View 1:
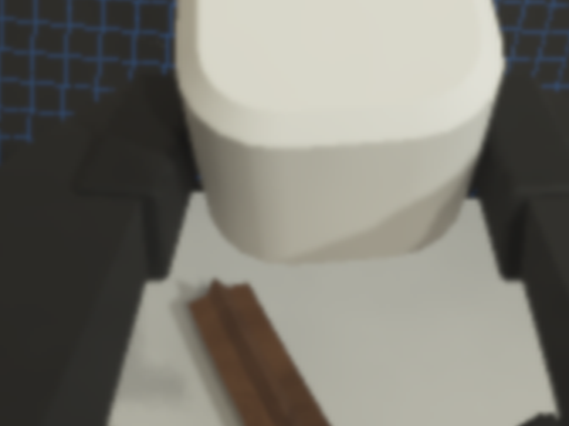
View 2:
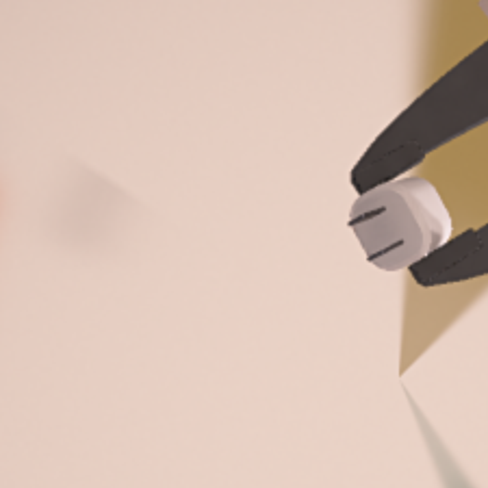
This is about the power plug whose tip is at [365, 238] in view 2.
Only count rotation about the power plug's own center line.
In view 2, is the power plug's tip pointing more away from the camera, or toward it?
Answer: Toward
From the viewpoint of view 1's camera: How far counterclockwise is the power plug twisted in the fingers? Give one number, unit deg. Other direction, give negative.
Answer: 5
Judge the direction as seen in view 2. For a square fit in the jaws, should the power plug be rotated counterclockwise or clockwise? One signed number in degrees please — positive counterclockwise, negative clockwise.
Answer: 5
